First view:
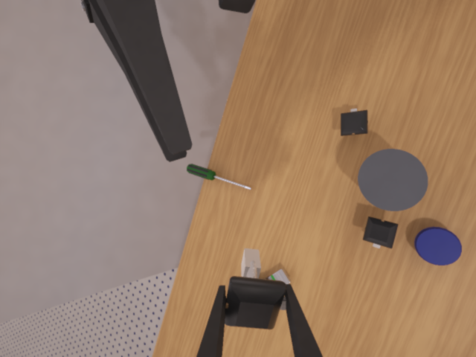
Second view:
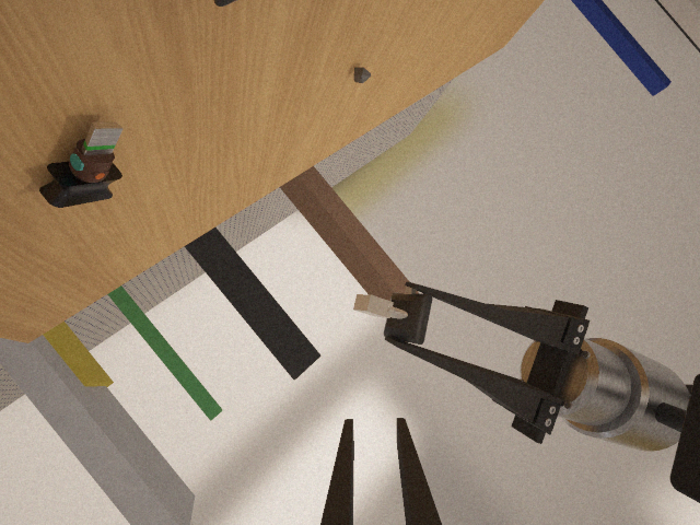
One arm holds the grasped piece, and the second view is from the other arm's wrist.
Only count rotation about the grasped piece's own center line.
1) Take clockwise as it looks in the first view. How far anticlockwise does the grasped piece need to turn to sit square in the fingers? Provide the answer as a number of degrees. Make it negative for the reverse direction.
11
